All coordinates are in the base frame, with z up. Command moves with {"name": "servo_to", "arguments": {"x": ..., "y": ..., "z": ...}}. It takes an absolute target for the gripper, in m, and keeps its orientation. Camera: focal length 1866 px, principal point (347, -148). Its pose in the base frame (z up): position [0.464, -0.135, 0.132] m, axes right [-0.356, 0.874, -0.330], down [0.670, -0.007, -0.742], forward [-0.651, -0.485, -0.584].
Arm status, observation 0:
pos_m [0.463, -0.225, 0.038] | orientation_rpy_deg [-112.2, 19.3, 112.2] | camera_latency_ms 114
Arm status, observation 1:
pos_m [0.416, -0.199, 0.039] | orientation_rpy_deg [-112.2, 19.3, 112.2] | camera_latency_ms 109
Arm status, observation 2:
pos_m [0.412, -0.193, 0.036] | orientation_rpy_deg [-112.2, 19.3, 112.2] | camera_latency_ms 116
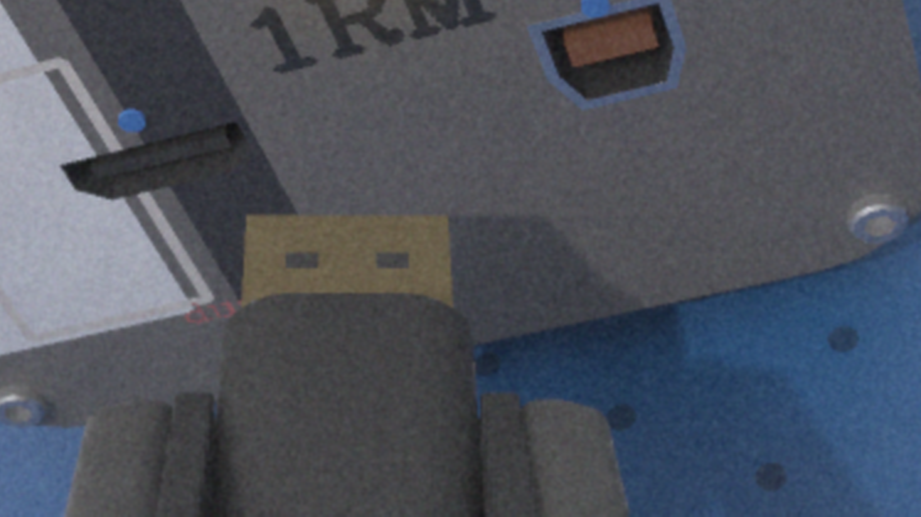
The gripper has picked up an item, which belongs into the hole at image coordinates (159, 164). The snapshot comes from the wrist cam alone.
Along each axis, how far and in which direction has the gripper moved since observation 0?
[-0.051, 0.032, -0.002]
